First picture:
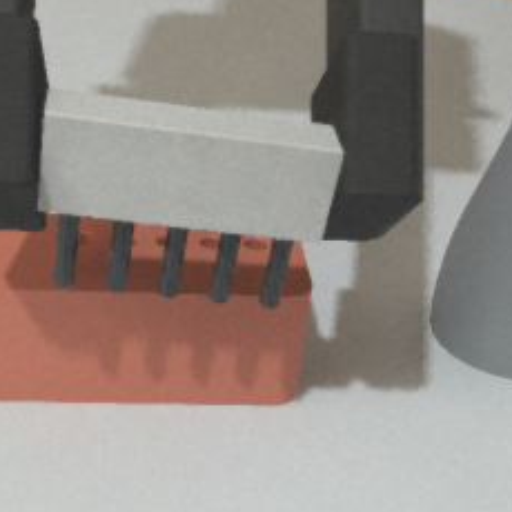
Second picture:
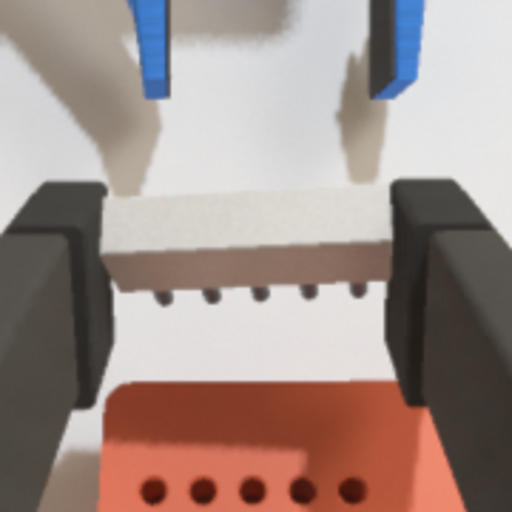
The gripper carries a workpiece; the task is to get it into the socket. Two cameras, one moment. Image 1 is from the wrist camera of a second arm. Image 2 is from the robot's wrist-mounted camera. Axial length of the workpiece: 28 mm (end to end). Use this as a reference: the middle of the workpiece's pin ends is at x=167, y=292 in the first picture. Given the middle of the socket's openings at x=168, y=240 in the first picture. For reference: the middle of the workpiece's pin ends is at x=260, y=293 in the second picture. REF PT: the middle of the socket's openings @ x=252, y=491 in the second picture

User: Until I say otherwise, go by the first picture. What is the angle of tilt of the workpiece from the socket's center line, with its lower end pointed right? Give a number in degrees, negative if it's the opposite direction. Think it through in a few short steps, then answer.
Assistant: Lower end at x=167, y=292
20 mm back along its center line: x=186, y=173
If it were straight, that would be at x=174, y=172
The difference has a component of 13.0 px right
At about 7.0 px/mm, that's 13.0 / 7.0 = 1.9 mm
Its top leans asin(1.9 / 20) = 5° that way, so its lower end points left
So: -5

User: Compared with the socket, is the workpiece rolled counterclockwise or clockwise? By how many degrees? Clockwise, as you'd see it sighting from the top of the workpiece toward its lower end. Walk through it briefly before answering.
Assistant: Across its lower end, its midline runs from x=53, y=280 to x=277, y=304
Matched to the socket, that would run from x=53, y=280 to x=277, y=304
So it's rolled about 0°
So: 0°

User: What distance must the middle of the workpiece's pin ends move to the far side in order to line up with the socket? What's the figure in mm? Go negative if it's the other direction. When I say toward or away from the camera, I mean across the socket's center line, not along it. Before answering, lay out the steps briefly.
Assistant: Lower end at x=167, y=292, socket at x=168, y=240
Gap along the axis ≈ 7.9 mm
Pushed straight in, it lands at x=165, y=335
Its miss has a component of 94.4 px to the near side
Scale that way ≈ 3.05 px/mm
Offset = 94.4 / 3.05 = 31.0 mm
So: 31.0
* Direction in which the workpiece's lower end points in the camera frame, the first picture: [-0.16, 0.78, 0.60]
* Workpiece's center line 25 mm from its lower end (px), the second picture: x=245, y=228
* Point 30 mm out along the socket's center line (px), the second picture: x=252, y=445
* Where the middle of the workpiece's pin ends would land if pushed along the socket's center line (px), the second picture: x=260, y=311
